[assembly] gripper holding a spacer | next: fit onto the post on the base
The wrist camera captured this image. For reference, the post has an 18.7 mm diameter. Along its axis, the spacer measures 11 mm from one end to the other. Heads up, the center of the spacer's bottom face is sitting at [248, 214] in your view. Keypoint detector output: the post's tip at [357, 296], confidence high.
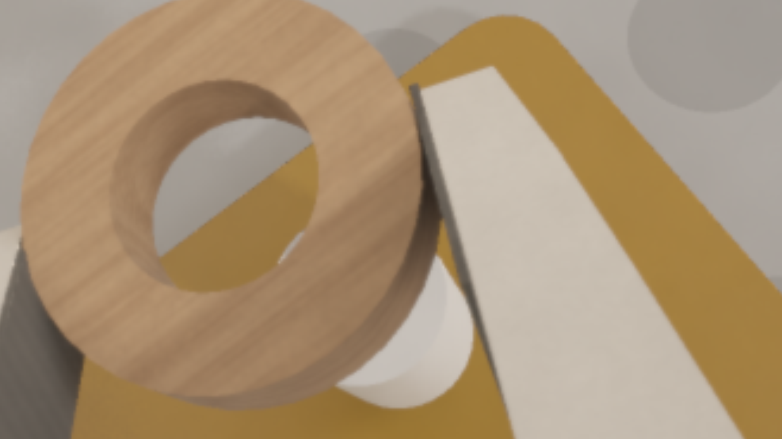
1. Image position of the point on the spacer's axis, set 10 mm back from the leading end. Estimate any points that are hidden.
[214, 186]

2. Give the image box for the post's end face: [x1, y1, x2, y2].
[270, 209, 446, 385]

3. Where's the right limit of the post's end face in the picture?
[446, 292]

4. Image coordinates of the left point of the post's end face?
[270, 299]

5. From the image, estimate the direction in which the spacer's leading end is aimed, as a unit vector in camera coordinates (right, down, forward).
[0.30, 0.28, 0.91]

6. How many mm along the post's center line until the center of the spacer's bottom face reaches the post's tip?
Hard to tell when looking along the axis: probably 6 to 21 mm. A look from the side would help.

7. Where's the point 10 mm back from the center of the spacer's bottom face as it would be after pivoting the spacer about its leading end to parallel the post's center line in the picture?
[219, 189]

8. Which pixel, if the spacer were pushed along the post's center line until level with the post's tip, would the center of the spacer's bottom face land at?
[287, 248]

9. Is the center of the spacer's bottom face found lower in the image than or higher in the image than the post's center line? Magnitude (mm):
Higher, 5.5 mm

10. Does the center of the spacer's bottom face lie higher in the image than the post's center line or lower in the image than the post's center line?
Higher

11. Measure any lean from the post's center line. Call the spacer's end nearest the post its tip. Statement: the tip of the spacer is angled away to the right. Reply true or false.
true
